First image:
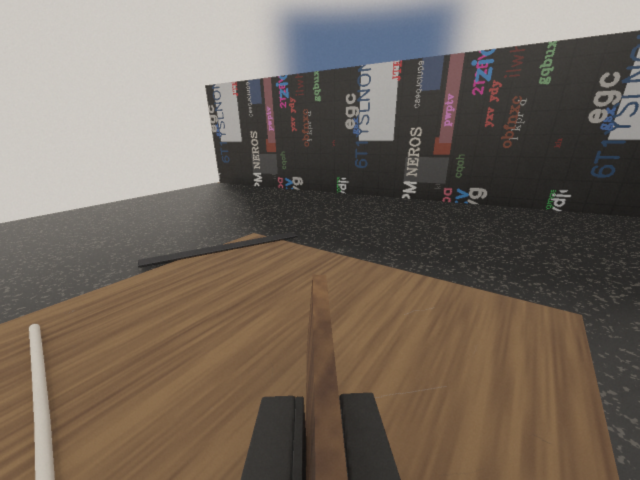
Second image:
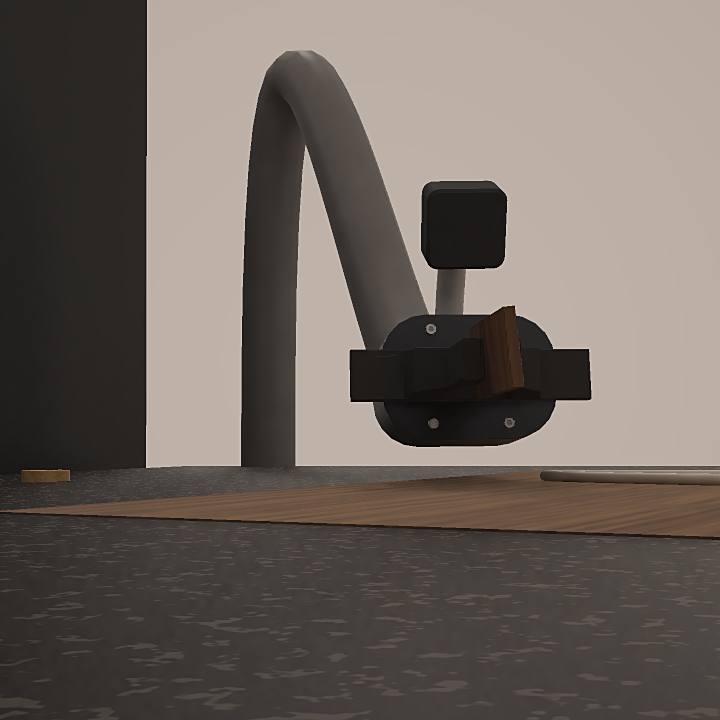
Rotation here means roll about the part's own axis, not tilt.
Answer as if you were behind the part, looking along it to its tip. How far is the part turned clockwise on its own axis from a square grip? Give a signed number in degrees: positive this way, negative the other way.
6

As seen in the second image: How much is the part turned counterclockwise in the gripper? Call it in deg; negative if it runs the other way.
6

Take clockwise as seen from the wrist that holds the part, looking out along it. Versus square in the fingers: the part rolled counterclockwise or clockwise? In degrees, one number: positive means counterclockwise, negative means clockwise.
-6

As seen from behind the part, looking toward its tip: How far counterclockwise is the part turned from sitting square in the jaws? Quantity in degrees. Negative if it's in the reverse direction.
-6
